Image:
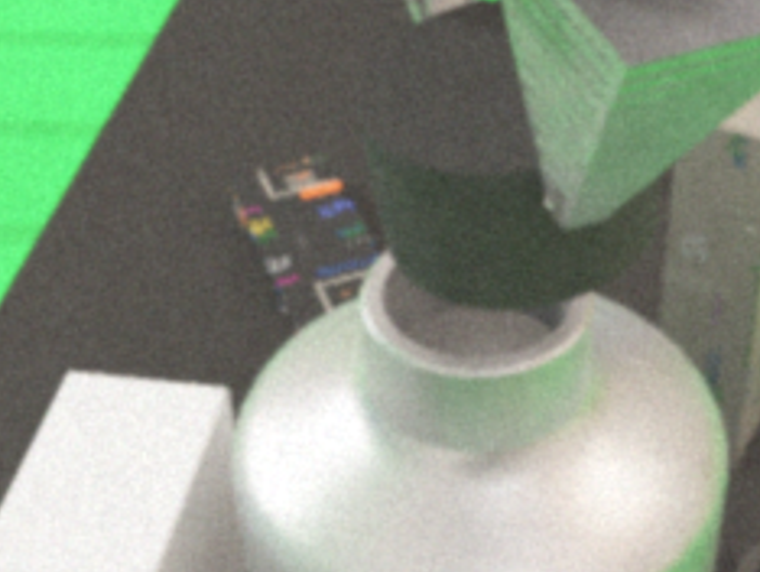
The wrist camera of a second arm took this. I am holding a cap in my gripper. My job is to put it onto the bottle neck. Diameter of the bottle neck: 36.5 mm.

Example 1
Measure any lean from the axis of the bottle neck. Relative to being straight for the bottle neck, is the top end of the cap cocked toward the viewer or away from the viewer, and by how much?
Toward the viewer, 2.4°

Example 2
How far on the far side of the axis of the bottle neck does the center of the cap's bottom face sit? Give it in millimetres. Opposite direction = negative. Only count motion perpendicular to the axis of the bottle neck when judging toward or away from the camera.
-0.4

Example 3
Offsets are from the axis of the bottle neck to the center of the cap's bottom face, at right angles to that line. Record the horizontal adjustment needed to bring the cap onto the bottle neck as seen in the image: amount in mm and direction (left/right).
6.7 mm left

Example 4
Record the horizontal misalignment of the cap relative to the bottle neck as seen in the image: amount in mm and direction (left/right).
6.7 mm right

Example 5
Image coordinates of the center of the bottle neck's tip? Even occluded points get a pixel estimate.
[477, 292]

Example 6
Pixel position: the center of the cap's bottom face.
[521, 215]

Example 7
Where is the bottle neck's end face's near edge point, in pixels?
[475, 370]

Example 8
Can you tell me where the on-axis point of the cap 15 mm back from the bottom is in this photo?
[510, 136]

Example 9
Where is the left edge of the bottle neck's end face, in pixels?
[365, 292]

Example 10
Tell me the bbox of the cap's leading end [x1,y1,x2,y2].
[385, 130, 658, 311]

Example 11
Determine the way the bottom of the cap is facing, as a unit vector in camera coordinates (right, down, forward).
[0.13, 0.71, 0.69]

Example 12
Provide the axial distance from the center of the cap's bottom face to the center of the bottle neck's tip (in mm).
15.5

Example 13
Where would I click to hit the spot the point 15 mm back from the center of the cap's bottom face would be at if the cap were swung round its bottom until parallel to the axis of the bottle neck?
[522, 132]

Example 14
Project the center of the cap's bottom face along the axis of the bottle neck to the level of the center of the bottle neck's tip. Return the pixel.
[520, 293]
